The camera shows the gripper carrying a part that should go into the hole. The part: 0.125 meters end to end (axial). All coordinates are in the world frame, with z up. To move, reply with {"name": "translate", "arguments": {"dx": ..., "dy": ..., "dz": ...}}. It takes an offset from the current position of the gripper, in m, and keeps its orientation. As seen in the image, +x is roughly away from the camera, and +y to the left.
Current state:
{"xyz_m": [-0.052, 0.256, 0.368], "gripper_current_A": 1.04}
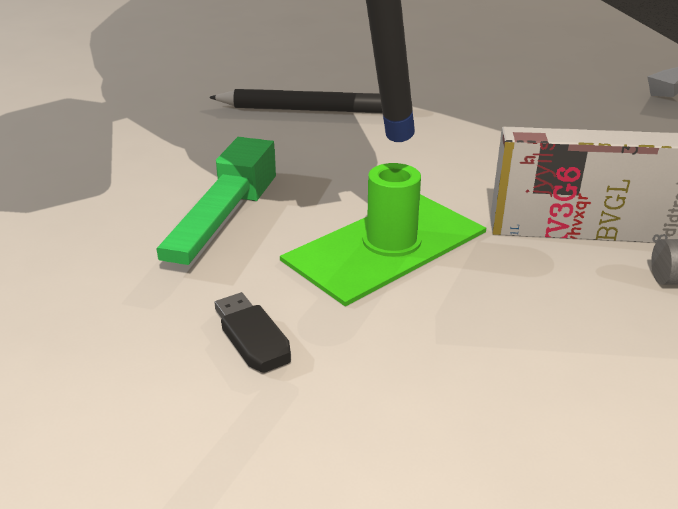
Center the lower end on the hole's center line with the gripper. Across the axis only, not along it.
{"name": "translate", "arguments": {"dx": 0.000, "dy": 0.002, "dz": 0.000}}
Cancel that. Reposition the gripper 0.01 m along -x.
{"name": "translate", "arguments": {"dx": -0.010, "dy": 0.000, "dz": 0.000}}
